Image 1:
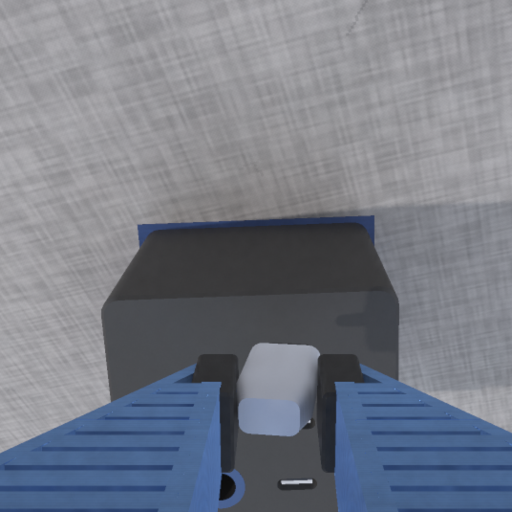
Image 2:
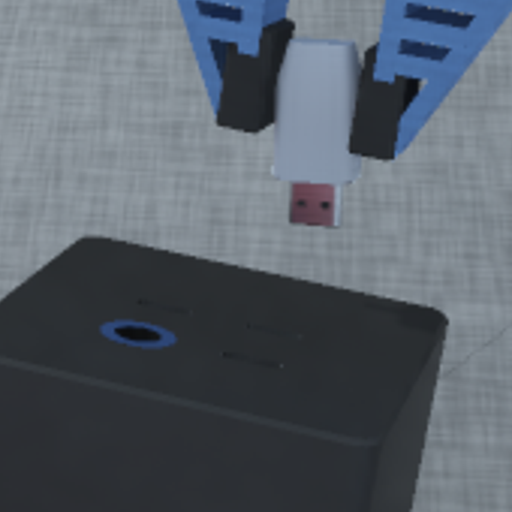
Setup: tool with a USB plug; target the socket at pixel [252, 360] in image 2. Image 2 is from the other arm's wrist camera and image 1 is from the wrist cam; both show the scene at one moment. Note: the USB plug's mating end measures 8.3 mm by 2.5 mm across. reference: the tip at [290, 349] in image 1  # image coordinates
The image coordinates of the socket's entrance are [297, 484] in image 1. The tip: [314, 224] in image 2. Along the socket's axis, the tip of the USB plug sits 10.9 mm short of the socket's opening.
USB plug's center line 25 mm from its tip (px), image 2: [321, 58]

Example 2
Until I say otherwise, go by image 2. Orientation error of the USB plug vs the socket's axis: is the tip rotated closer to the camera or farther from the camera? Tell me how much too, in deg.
closer, 3.1°

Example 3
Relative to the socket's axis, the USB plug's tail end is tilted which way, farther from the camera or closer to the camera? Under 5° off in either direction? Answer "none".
none

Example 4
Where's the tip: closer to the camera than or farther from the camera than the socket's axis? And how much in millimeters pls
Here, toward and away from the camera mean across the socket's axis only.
farther, 35.7 mm
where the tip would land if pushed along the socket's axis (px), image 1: [289, 327]
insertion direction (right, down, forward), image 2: [-0.13, 0.94, 0.32]

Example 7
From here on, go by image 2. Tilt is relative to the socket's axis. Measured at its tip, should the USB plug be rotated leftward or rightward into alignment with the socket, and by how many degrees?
Leftward, 7.2°

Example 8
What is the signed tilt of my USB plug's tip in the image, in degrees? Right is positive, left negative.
7.2°
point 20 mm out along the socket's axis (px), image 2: [275, 221]
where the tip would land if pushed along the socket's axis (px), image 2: [302, 292]

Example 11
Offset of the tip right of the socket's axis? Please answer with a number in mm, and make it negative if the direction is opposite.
5.5

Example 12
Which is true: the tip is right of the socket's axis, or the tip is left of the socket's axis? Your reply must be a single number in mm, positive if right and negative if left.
5.5
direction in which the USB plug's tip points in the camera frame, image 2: [-0.01, 0.97, 0.26]

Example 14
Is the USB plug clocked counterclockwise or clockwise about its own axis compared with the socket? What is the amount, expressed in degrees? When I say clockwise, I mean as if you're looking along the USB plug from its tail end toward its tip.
clockwise, 2.2°
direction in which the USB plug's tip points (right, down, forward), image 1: [0.13, -0.25, 0.96]

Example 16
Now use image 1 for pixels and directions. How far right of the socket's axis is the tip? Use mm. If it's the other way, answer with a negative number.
-0.2
